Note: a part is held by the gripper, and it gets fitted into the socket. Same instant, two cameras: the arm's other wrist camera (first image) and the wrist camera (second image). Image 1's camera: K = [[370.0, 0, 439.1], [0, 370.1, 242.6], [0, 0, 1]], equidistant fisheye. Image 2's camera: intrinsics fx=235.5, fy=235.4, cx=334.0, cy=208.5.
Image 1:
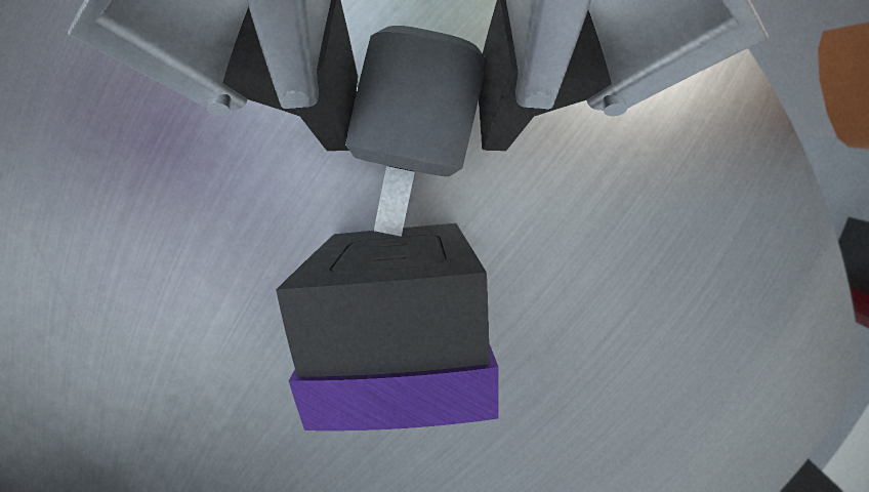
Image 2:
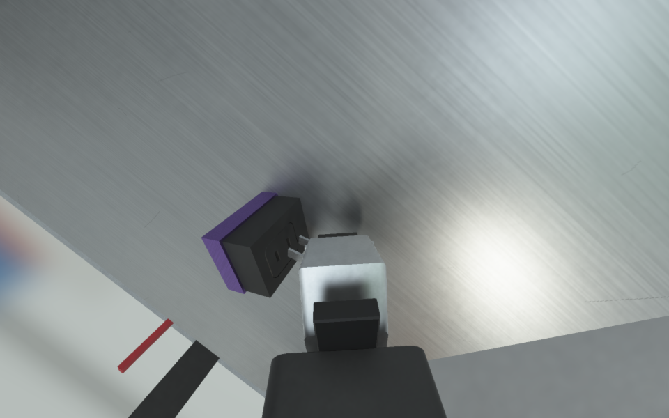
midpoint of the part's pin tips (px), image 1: (389, 228)
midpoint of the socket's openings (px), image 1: (390, 251)
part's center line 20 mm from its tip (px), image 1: (406, 146)
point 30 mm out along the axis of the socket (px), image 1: (378, 120)
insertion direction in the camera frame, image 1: [0.08, 0.97, 0.23]
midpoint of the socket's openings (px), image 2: (283, 249)
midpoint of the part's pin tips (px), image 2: (293, 245)
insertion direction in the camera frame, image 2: [-0.92, -0.10, 0.38]
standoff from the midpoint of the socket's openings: 4.6 mm
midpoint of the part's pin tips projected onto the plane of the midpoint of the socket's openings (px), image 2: (287, 244)
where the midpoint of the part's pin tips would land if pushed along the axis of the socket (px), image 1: (391, 246)
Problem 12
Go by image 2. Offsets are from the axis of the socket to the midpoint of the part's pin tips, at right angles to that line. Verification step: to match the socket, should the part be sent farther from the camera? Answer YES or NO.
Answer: NO
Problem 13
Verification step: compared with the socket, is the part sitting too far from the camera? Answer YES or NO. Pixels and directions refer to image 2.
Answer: YES
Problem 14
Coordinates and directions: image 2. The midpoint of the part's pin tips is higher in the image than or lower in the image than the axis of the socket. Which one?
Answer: higher
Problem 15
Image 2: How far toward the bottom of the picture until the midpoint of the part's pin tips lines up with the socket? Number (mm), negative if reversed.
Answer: 3.5
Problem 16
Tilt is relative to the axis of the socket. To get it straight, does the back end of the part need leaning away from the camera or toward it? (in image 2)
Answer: Toward the camera
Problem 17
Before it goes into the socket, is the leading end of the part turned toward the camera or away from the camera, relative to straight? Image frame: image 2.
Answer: toward
